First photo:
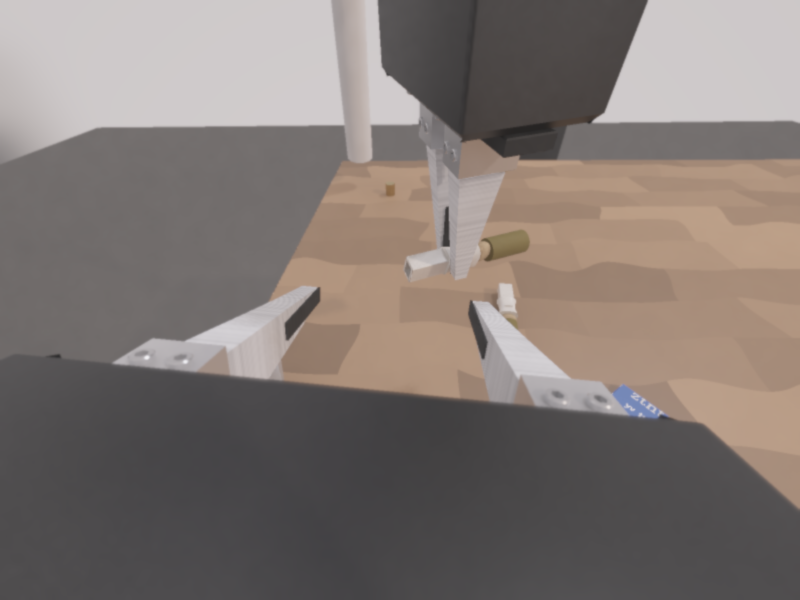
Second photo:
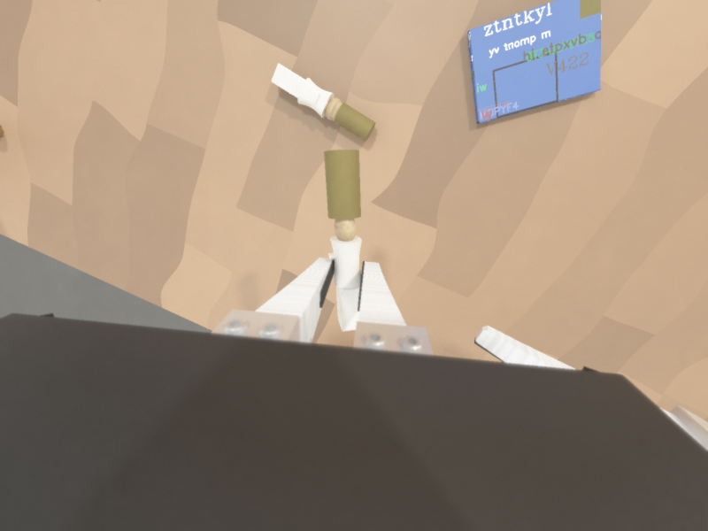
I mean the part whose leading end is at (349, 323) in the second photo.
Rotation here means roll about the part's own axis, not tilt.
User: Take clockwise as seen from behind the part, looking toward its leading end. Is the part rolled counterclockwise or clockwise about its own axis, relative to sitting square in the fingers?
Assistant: counterclockwise
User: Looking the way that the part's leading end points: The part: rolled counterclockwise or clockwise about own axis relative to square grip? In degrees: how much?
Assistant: 16° counterclockwise
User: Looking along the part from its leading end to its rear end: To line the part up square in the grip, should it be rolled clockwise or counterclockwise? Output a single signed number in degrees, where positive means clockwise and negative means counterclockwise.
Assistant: -16
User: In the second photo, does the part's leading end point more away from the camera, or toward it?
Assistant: away
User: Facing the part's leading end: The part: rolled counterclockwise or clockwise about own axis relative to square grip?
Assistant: clockwise
